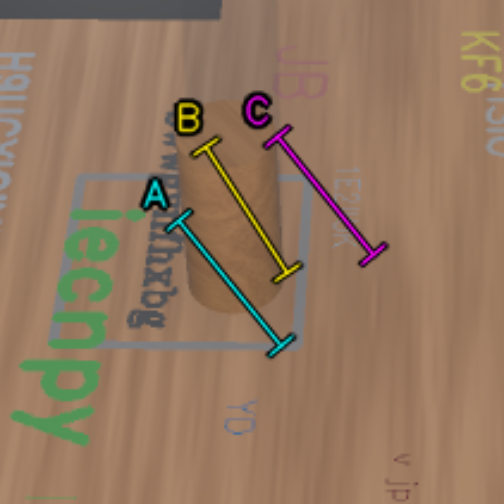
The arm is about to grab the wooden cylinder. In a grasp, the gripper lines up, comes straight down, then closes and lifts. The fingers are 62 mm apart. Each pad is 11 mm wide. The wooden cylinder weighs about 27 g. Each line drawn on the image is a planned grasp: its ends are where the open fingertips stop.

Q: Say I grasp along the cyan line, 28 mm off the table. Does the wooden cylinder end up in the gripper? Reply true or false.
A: false
